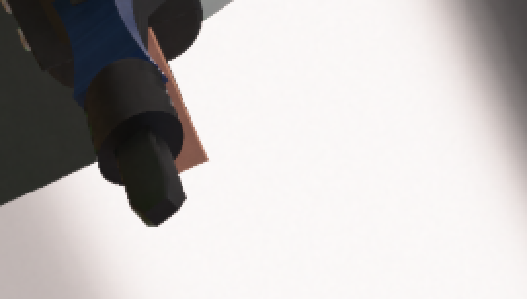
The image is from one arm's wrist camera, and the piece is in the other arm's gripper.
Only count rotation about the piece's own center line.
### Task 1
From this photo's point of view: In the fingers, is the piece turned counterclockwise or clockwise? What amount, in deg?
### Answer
counterclockwise, 16°
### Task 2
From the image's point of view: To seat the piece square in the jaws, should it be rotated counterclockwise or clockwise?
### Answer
clockwise
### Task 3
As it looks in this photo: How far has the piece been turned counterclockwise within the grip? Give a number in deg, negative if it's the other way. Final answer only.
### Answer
16
